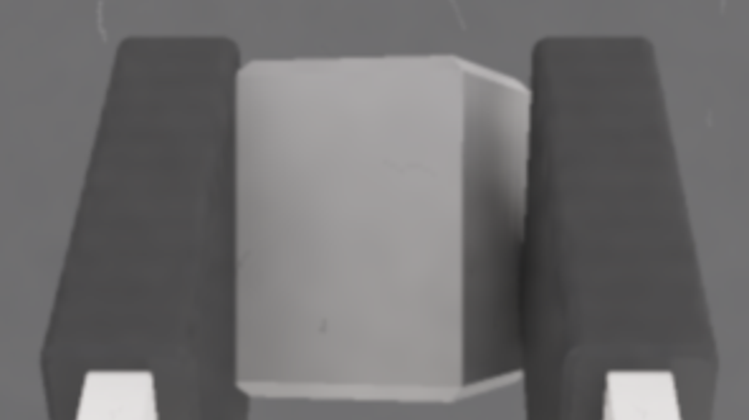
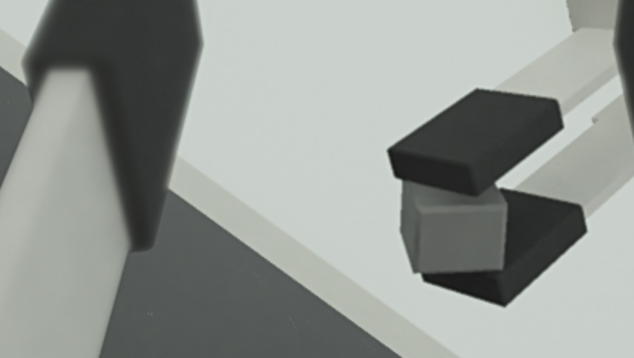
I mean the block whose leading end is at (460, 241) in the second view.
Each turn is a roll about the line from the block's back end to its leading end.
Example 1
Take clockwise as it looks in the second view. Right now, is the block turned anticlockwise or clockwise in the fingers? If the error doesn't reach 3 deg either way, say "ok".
Clockwise
